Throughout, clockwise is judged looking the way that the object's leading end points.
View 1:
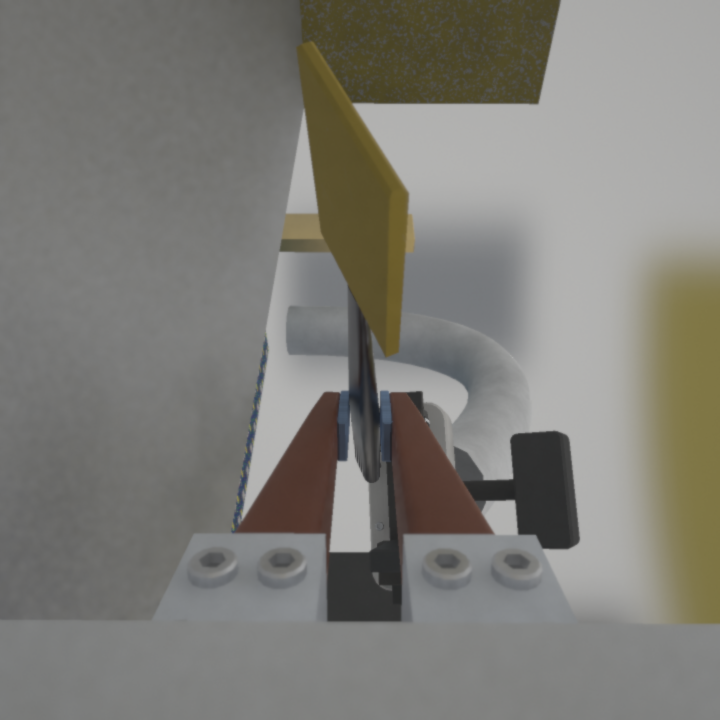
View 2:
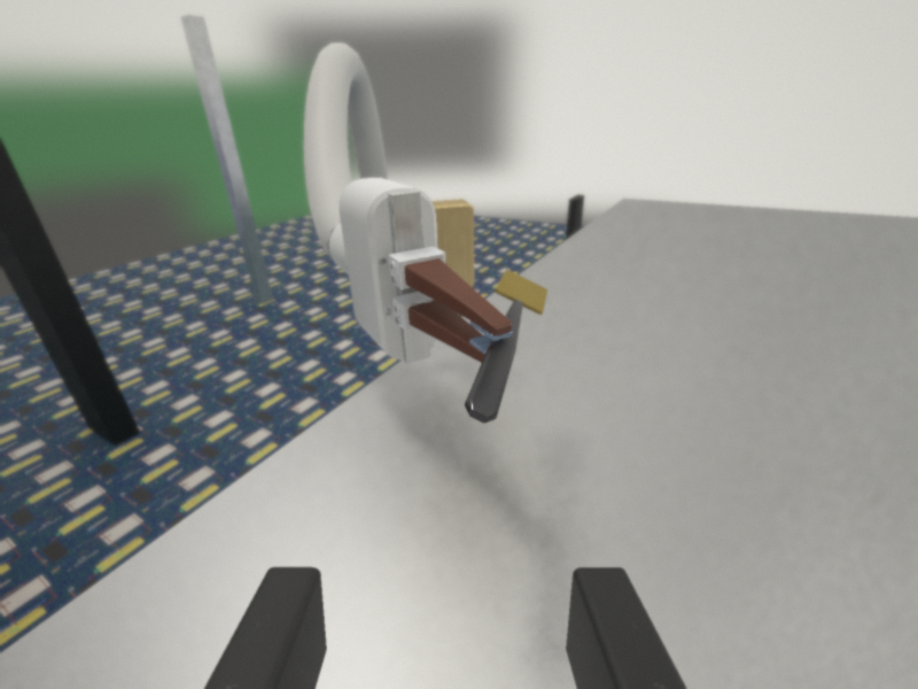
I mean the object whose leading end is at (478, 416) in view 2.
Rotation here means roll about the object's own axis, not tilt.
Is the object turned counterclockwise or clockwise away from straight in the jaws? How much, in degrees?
Counterclockwise, 24°

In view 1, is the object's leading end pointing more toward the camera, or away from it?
Away

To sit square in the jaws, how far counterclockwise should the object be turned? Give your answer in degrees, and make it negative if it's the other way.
-24
